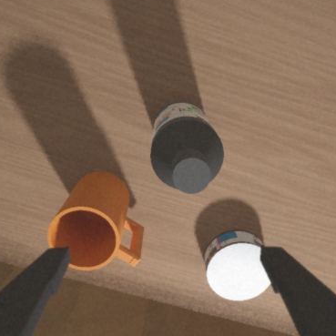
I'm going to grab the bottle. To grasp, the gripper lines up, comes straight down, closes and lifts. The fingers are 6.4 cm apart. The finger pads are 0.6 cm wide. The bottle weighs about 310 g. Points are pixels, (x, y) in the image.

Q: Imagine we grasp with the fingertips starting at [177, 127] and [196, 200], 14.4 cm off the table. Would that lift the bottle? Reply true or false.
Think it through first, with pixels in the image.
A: Way in: clear.
The fingers overlap it by 2.6 cm from their tips.
Width at the pads: 2.7 cm
Once gripped, the pads press on it head-on.
Weight: about 310 g
Center of mass: [183, 142], 0.2 cm horizontally from the middle of where it's gripped
The pads can hold that.
Answer: true
